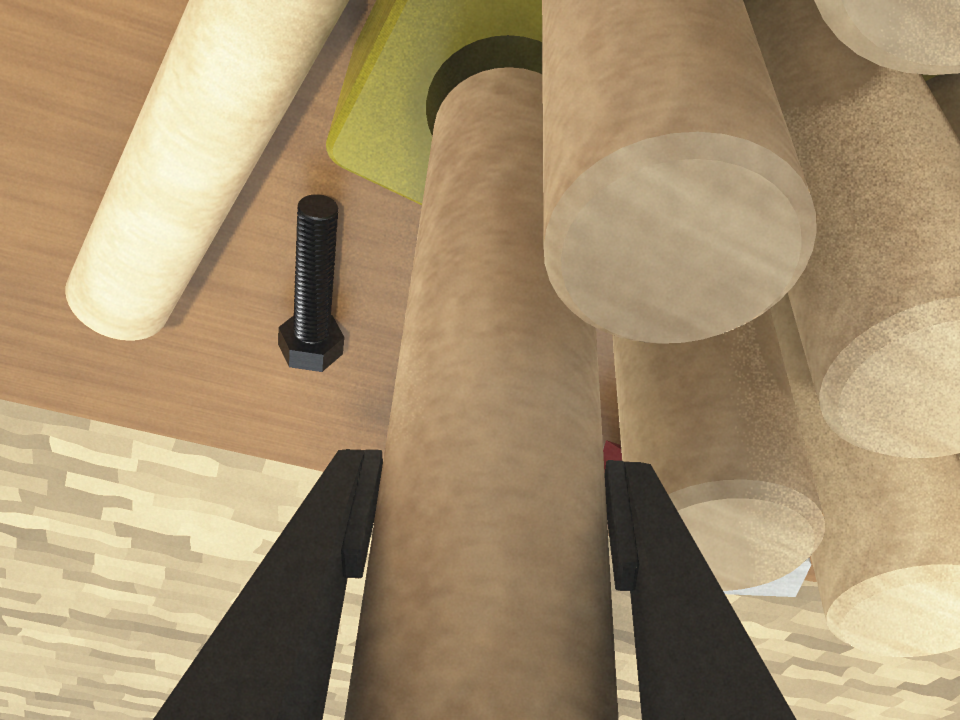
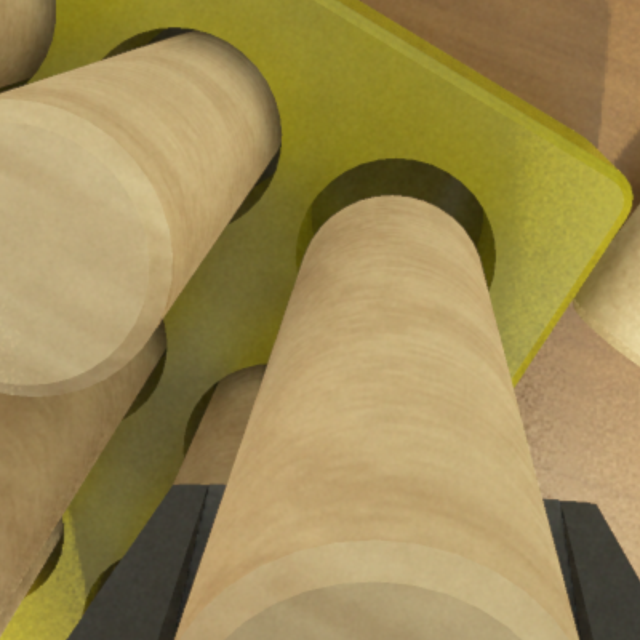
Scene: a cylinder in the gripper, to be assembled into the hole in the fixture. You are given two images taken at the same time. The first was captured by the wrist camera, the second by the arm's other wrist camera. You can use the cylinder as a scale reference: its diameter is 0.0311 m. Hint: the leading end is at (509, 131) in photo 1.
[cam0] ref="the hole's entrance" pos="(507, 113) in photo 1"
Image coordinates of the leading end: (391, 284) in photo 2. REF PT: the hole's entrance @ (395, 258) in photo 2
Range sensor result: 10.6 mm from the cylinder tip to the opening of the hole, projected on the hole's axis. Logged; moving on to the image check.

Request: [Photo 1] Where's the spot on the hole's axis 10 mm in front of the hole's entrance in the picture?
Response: (506, 138)
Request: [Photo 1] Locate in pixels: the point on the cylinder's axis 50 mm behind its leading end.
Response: (501, 292)
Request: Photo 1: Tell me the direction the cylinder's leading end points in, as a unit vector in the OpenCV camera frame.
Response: [0.05, -0.72, 0.69]
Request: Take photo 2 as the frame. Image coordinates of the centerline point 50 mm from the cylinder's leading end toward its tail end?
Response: (388, 377)
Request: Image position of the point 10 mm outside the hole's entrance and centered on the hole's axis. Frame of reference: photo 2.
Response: (395, 271)
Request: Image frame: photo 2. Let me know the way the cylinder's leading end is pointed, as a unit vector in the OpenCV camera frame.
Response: [0.03, -0.31, 0.95]
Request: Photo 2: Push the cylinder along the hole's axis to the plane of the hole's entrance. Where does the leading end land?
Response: (392, 269)
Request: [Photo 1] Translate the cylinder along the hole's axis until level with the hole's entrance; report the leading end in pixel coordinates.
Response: (510, 105)
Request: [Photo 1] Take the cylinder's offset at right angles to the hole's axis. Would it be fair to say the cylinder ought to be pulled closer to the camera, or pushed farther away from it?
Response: pushed
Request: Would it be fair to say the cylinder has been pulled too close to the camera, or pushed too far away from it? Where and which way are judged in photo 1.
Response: pulled
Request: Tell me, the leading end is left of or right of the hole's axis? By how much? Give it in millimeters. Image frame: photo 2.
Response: Left, 0.6 mm
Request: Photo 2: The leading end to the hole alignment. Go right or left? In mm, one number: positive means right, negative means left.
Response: 0.6
